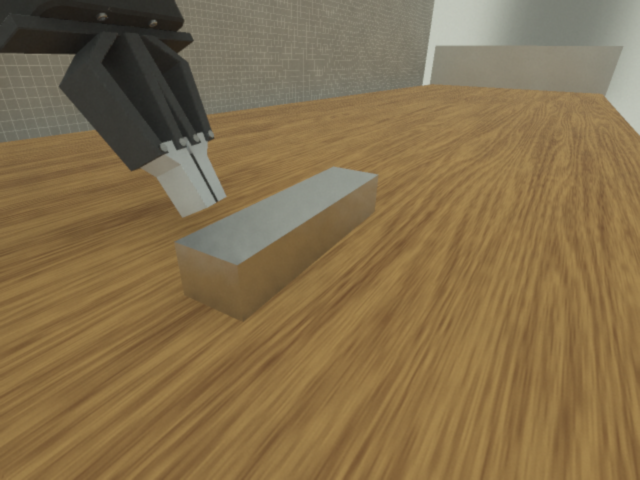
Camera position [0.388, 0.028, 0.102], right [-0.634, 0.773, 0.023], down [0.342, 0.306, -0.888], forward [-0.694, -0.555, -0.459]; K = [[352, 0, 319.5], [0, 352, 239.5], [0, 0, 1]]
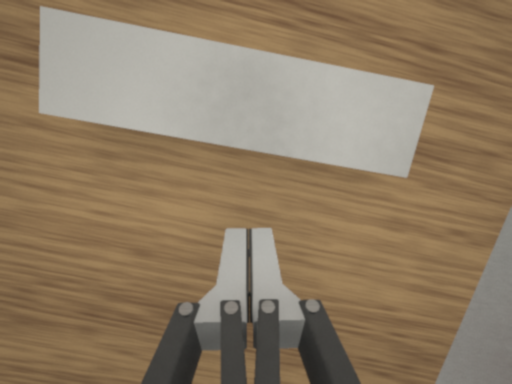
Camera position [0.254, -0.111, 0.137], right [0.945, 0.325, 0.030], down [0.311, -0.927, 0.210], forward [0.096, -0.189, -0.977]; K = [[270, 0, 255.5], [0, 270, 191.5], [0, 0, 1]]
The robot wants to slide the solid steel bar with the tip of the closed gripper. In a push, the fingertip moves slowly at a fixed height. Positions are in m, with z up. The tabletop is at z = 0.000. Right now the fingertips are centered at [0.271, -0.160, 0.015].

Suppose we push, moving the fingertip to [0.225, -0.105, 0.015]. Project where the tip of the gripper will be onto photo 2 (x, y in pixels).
[188, 98]

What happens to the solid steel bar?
It slides, and turns clockwise by about 20° (seen from above).

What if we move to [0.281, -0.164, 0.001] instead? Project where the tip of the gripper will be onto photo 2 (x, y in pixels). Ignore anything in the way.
[264, 246]
